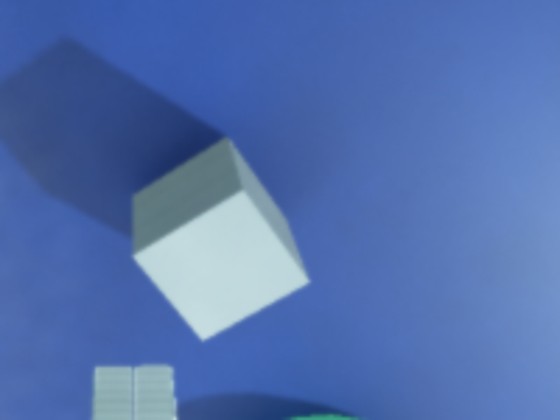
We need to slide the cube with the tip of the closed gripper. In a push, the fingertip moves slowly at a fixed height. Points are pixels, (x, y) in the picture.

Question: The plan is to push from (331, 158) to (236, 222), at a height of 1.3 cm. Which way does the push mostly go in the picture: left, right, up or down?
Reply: left

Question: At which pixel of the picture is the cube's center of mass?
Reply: (215, 236)

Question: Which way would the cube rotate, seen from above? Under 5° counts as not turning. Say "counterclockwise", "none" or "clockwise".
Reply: none
